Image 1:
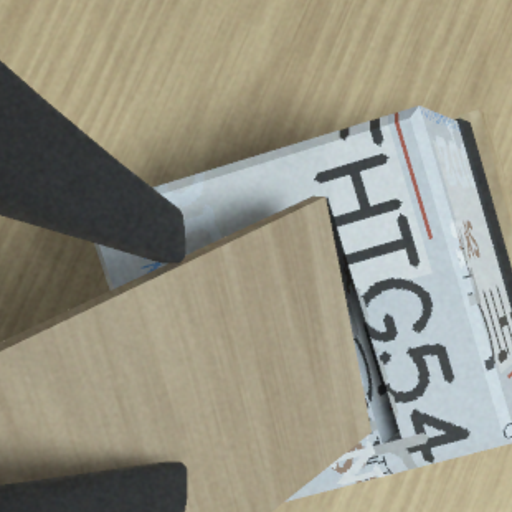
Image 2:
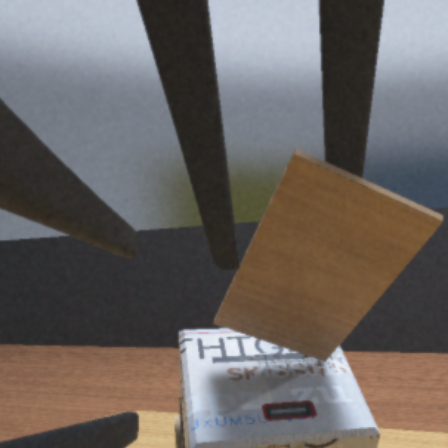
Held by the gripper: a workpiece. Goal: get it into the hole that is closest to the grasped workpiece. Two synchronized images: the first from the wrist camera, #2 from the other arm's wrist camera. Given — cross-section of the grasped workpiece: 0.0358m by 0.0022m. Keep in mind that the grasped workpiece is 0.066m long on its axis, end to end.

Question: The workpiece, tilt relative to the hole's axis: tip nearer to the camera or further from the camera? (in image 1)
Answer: Nearer
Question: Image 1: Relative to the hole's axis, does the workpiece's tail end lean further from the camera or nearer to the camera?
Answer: Further
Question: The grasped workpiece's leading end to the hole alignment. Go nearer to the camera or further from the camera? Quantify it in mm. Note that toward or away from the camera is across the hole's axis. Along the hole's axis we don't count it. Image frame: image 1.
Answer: 0.4 mm further
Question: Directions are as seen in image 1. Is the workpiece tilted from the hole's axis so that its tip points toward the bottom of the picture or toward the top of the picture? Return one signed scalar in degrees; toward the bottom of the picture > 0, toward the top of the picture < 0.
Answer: -10.5
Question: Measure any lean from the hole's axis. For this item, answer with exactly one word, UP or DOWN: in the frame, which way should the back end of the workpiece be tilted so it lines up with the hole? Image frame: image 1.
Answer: UP
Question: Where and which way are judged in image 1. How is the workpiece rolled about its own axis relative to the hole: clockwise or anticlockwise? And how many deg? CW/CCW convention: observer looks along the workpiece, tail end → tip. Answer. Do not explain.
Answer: 15.3 degrees clockwise
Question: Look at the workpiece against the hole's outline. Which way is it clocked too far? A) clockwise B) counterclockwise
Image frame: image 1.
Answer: A
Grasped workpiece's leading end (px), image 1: (344, 319)
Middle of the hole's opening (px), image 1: (355, 322)
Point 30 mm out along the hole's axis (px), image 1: (282, 346)
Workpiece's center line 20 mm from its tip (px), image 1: (250, 378)
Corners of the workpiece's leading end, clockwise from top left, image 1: (313, 195), (326, 196), (372, 431), (360, 429)
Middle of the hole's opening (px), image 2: (273, 357)
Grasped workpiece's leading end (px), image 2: (271, 341)
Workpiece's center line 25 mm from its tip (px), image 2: (301, 294)
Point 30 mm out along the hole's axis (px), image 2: (281, 269)
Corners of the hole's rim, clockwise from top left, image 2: (211, 356), (329, 351), (332, 357), (212, 363)
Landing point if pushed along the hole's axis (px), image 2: (270, 356)
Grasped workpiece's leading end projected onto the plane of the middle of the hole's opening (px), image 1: (356, 315)
